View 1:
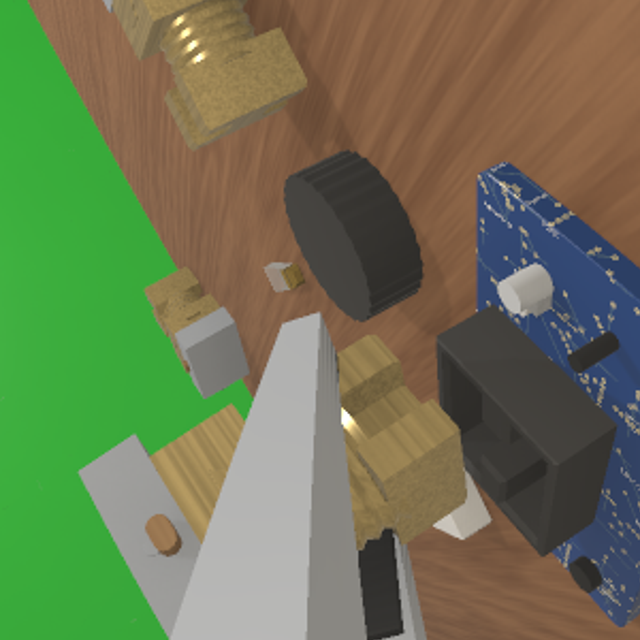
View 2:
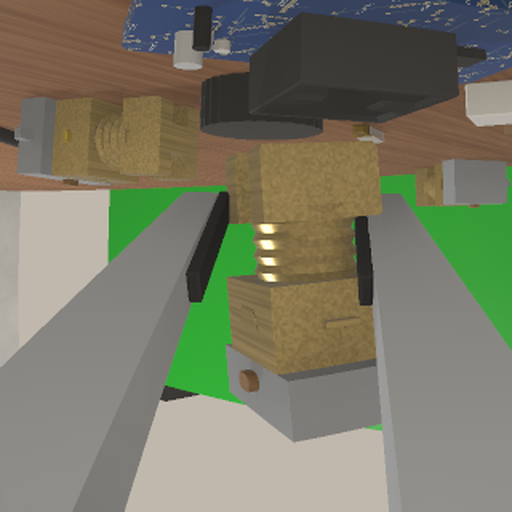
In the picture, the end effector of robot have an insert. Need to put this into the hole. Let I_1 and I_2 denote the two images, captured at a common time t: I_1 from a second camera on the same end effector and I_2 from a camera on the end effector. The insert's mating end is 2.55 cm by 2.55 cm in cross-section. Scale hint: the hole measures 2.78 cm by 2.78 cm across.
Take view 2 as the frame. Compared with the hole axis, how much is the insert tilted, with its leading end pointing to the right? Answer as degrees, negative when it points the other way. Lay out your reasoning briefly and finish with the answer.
Leading end at (297, 149)
50 mm back along its center line: (314, 376)
If it were straight, that would be at (297, 379)
The difference has a component of 16.8 px to the right
At about 4.67 px/mm, that's 16.8 / 4.67 = 3.6 mm
Its rear end leans asin(3.6 / 50) = 4° that way, so its leading end points to the left
=> -4
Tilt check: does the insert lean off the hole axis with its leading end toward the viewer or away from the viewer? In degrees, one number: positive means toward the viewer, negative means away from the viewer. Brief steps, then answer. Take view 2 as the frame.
Leading end at (297, 149)
50 mm back along its center line: (314, 376)
If it were straight, that would be at (297, 379)
The difference has a component of 1.7 px away from the viewer
At about 0.96 px/mm, that's 1.7 / 0.96 = 1.8 mm
Its rear end leans asin(1.8 / 50) = 2° that way, so its leading end points toward the viewer
=> 2
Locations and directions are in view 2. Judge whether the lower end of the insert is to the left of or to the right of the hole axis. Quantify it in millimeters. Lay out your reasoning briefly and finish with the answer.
Leading end at (297, 149), hole at (347, 106)
Gap along the axis ≈ 8.4 mm
Pushed straight in, it lands at (297, 111)
Its miss has a component of 50.5 px to the left
Scale that way ≈ 4.66 px/mm
Offset = 50.5 / 4.66 = 10.8 mm
=> 10.8 mm left
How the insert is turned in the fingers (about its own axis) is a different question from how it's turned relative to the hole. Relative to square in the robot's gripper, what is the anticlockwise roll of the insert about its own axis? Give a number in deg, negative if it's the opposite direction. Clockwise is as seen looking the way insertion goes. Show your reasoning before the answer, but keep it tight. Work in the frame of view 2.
Across its leading end, its midline runs from (243, 150) to (347, 147)
Square in the fingers, that would run from (241, 153) to (352, 145)
So it's rolled about 25° clockwise
=> -25
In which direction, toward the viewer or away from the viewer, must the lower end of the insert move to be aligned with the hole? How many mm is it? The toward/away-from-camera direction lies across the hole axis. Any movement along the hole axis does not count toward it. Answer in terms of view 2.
5.3 mm toward
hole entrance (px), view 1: (490, 452)
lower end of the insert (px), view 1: (423, 417)
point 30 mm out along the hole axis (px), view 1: (354, 538)
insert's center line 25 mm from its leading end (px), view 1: (306, 494)
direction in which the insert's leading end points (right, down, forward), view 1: [0.82, -0.55, 0.19]
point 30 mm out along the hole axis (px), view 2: (348, 249)
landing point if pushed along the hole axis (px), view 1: (461, 394)
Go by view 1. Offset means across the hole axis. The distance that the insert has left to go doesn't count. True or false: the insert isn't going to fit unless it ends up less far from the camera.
False
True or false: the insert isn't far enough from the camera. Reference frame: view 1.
True
